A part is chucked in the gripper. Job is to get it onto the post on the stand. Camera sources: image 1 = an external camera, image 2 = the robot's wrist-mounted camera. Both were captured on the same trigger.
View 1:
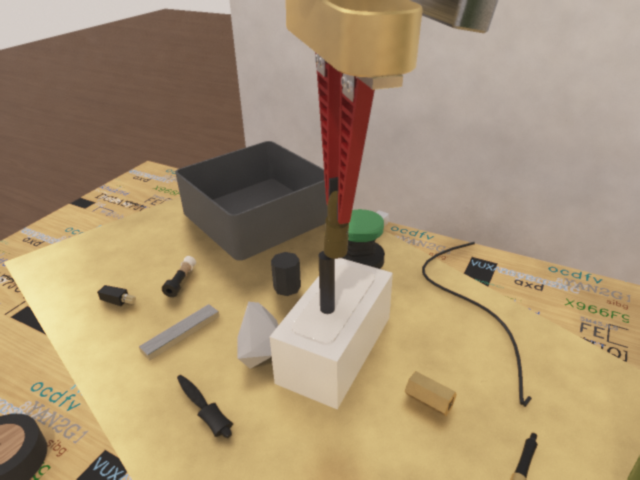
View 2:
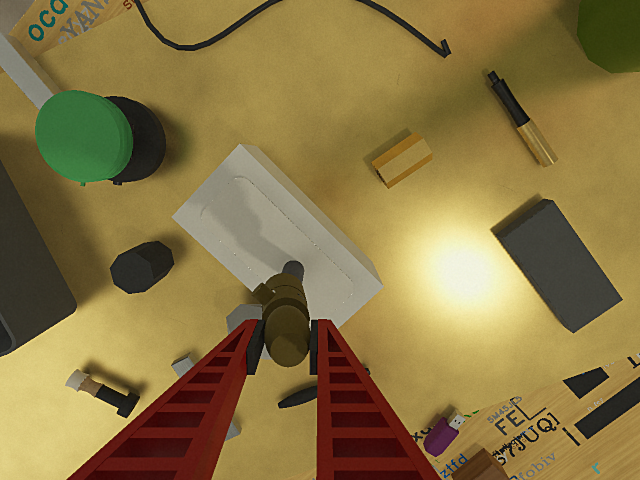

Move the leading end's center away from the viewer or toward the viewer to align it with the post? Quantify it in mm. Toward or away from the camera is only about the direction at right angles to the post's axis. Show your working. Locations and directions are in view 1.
View 1: leading end at [335, 250], post at [326, 255]
View 2: leading end at [283, 292], post at [284, 306]
Let g be the gap along the axis, d the offset away from view 1's camera, and s the offset to the right in view 1
s ≈ 6.9 mm
In view 1 it looks 3.2 mm out along the axis: 0.81 g + 0.59 d - 0.01 s = 3.2
In view 2 it looks -2.0 mm across the axis (right is positive): -1.0 d + 0.07 s = -2.0
Solving: g = 2.2 mm, d = 2.5 mm
So: 2.5 mm toward
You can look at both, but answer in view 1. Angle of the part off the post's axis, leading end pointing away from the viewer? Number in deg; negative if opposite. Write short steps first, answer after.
If it were straight, the part would be seen about 54° from end-on
It's seen about 47° from end-on
Its rear end leans 54 - 47 = 7° toward the viewer, so its leading end points away from the viewer
So: 7
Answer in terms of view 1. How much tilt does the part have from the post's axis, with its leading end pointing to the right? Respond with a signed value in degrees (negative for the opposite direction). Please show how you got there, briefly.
Leading end at [335, 250]
20 mm back along its center line: [336, 231]
If it were straight, that would be at [335, 229]
The difference has a component of 1.3 px to the right
At about 1.34 px/mm, that's 1.3 / 1.34 = 1.0 mm
Its rear end leans asin(1.0 / 20) = 3° that way, so its leading end points to the left
So: -3
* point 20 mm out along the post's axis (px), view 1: [326, 233]
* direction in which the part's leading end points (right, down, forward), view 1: [-0.03, 0.75, 0.66]
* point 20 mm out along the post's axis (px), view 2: [279, 325]
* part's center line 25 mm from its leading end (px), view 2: [285, 314]
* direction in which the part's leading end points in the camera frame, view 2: [-0.13, -0.20, 0.97]
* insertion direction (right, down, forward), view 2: [0.01, -0.21, 0.98]
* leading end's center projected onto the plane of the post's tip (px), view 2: [283, 290]
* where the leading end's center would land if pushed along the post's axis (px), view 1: [335, 253]
